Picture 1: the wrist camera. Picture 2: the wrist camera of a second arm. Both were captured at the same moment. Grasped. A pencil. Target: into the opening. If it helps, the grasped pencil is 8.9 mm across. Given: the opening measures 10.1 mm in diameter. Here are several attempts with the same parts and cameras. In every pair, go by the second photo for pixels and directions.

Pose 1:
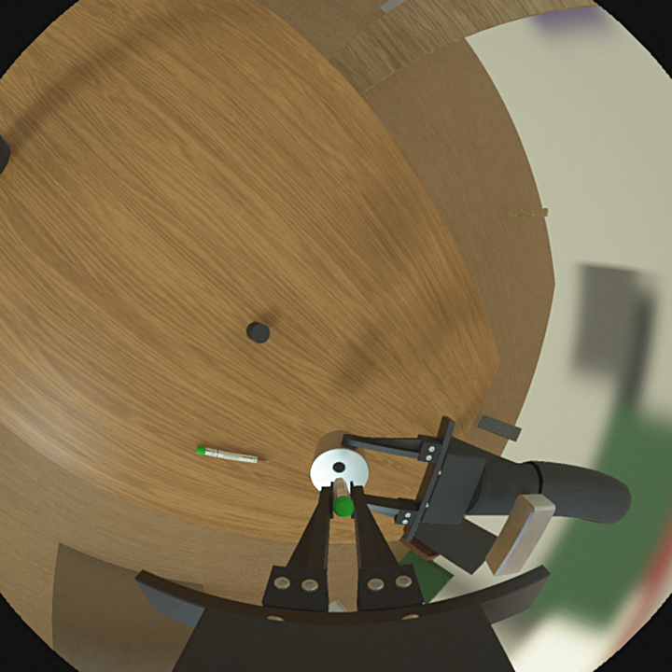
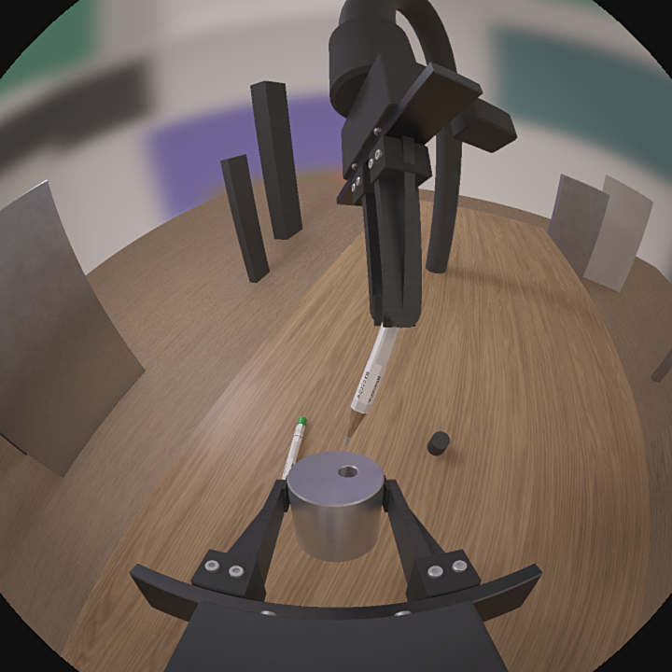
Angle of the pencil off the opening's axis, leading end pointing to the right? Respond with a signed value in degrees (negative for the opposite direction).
-21
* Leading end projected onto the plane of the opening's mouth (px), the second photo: [345, 471]

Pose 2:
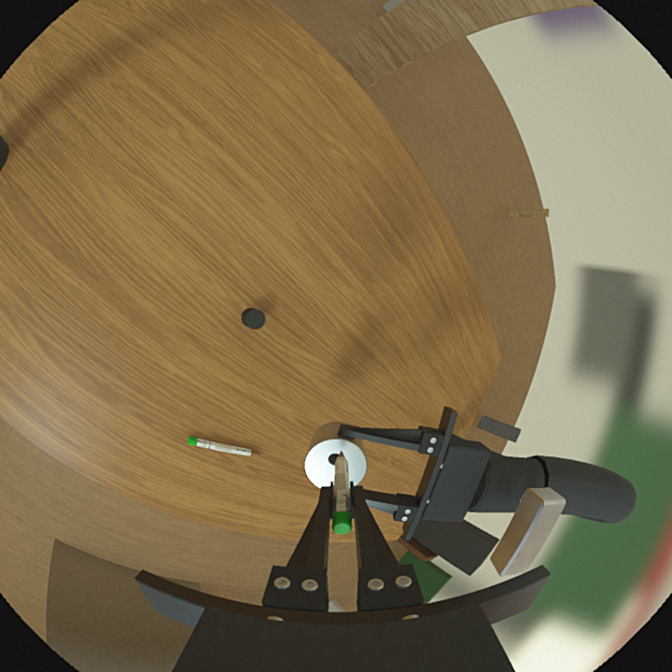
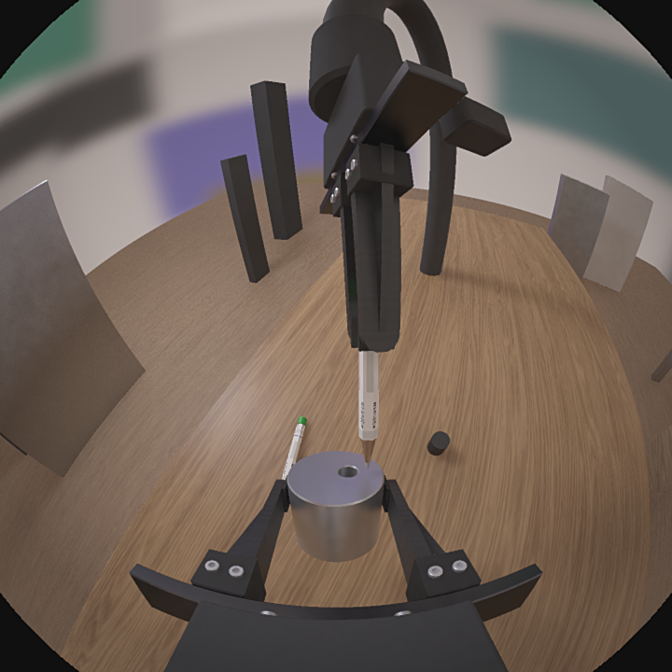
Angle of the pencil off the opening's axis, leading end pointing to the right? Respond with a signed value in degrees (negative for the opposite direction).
0
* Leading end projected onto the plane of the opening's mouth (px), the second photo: [367, 473]

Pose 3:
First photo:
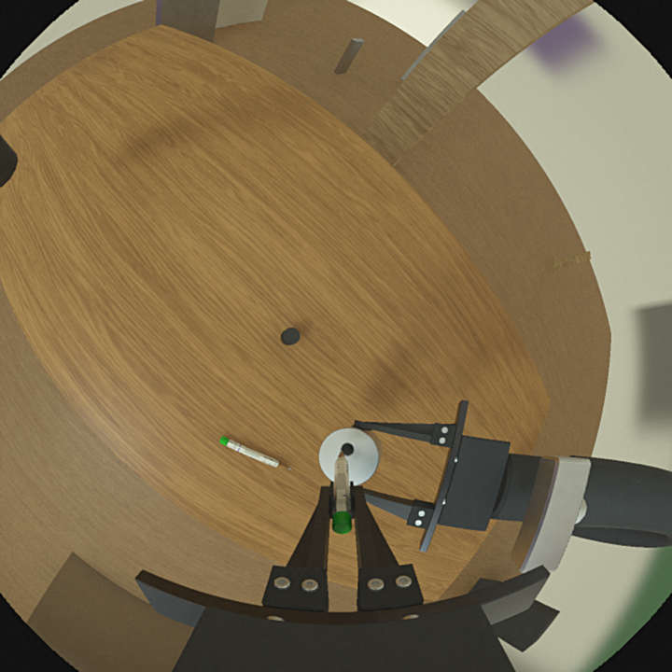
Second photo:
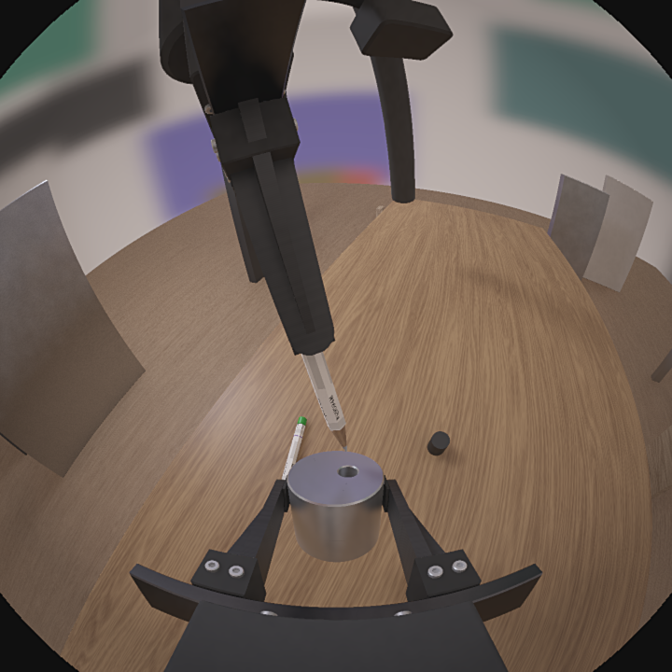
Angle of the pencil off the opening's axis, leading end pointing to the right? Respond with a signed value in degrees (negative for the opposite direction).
13
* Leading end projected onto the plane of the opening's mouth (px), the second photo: [346, 468]

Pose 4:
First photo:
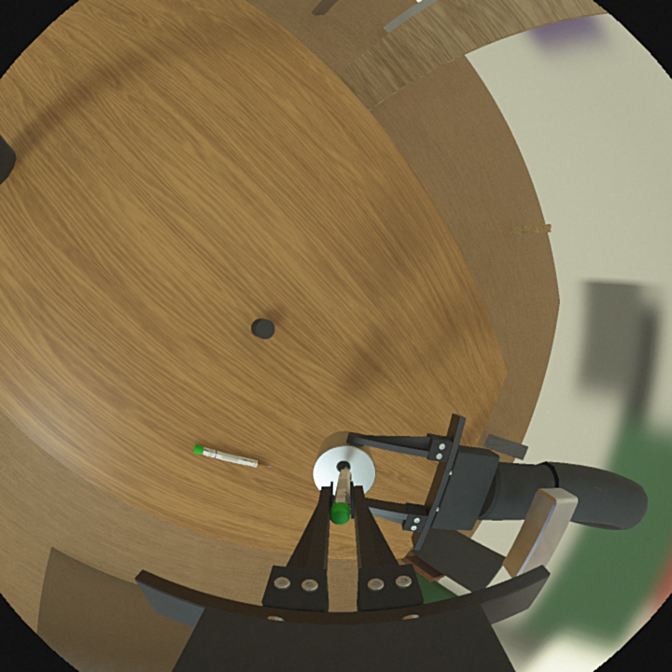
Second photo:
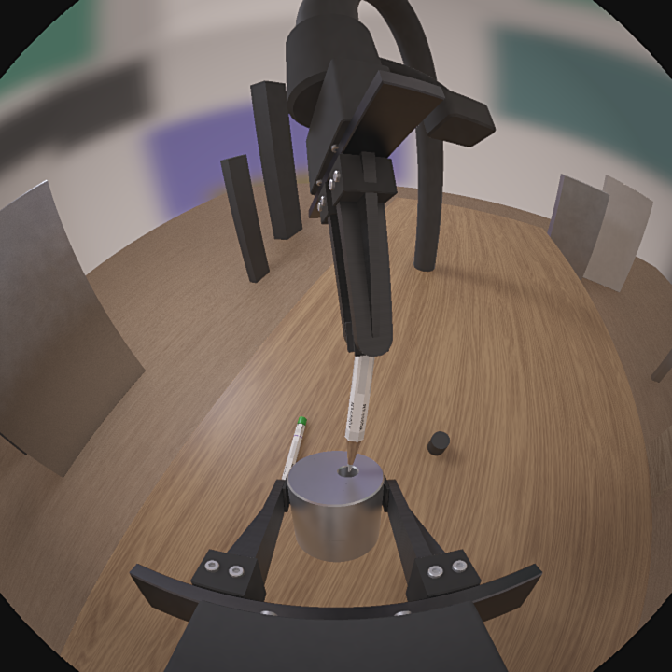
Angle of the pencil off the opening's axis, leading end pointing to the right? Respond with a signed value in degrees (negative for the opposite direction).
-7
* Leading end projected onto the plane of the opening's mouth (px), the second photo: [349, 473]

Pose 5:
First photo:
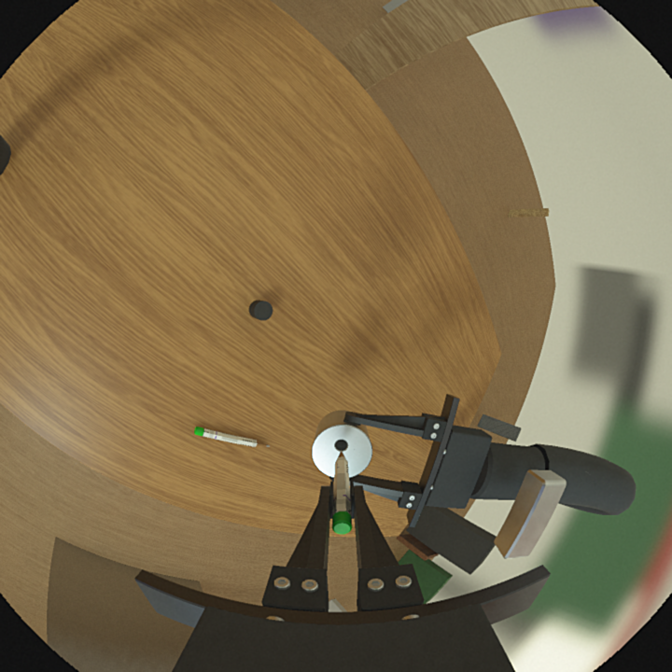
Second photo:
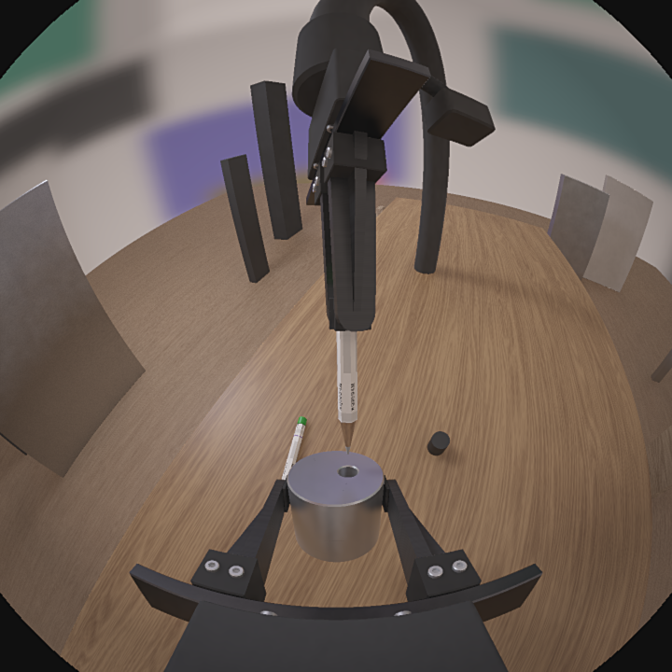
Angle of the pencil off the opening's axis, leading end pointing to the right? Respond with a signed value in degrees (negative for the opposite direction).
0
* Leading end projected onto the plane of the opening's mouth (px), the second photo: [348, 471]
